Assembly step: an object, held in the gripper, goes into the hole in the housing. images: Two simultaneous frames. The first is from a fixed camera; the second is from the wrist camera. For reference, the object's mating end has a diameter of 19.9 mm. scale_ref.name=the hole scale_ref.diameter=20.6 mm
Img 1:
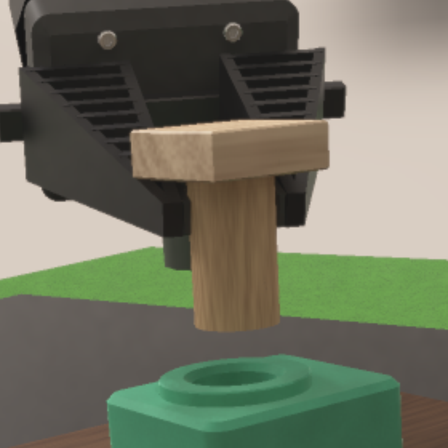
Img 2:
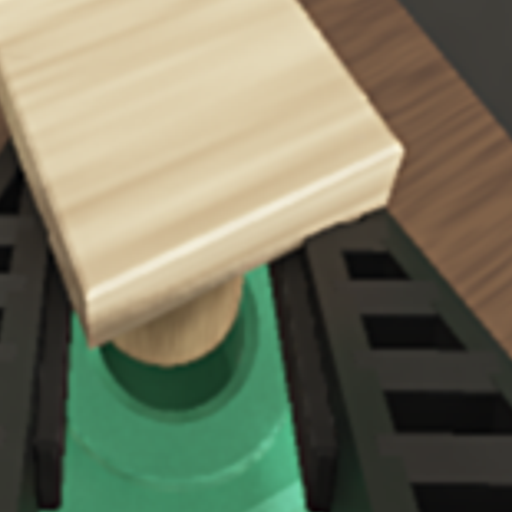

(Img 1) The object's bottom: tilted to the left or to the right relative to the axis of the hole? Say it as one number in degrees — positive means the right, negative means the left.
-1

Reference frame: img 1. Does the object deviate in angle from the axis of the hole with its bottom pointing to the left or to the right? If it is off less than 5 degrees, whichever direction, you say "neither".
neither

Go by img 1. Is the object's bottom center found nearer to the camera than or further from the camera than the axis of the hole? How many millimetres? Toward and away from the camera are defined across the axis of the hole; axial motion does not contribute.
0.2 mm further

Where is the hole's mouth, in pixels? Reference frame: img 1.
(234, 373)

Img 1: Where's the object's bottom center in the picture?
(237, 323)

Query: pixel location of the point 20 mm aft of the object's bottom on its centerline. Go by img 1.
(233, 237)

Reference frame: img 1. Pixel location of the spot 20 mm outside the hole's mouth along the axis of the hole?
(228, 289)

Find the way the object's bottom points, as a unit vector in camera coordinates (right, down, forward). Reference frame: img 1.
[0.06, 0.96, 0.27]

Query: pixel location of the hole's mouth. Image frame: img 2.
(170, 316)

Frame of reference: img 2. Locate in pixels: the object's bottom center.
(162, 274)

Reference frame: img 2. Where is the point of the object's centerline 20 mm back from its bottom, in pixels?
(167, 195)

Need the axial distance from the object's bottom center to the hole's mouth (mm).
12.0

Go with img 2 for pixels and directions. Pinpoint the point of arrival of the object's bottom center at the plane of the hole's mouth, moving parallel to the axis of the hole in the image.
(159, 315)

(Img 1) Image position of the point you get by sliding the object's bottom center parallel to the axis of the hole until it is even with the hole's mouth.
(240, 373)
